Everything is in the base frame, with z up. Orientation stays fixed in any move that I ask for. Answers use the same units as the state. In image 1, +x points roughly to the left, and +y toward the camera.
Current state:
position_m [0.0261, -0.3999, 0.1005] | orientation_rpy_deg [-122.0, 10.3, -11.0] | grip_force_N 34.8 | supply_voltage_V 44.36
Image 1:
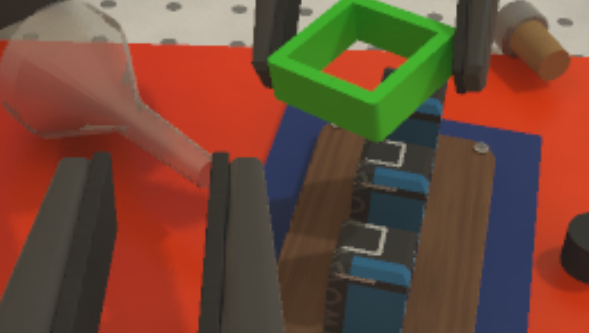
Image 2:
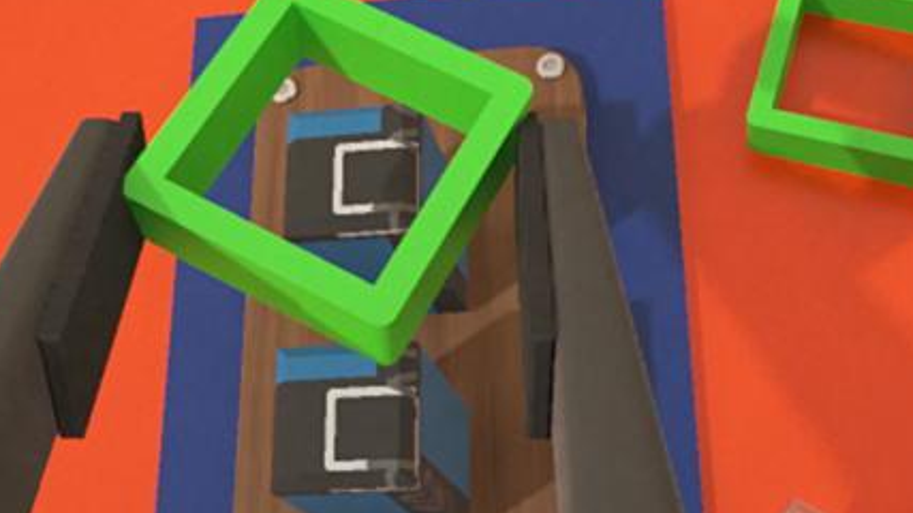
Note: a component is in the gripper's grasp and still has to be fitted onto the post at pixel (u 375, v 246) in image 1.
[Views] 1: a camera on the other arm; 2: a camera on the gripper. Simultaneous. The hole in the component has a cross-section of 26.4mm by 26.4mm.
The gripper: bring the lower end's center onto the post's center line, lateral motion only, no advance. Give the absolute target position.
[0.0208, -0.3797, 0.1005]

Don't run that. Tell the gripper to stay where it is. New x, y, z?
[0.0261, -0.3999, 0.1005]

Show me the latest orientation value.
[-122.0, 10.3, -11.0]
